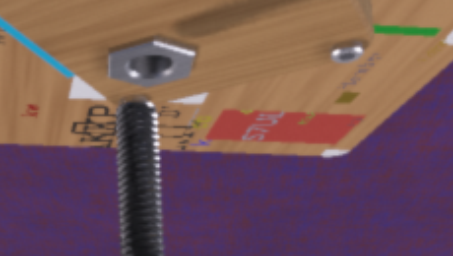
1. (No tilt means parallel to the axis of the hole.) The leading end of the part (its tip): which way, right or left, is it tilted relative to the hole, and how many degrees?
Left, 2°

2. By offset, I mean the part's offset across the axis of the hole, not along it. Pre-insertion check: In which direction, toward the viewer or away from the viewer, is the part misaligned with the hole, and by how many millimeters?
Toward the viewer, 5.5 mm

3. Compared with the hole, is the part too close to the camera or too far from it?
Too close

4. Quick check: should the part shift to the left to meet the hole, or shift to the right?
It should shift to the right.

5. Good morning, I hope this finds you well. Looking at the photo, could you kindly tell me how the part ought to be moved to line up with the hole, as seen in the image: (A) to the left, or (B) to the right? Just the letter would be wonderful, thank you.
B

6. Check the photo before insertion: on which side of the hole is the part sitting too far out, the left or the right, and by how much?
The left, 2.9 mm

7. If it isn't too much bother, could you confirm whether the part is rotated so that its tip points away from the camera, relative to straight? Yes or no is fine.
Yes

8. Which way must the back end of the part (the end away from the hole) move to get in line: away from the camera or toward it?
Away from the camera
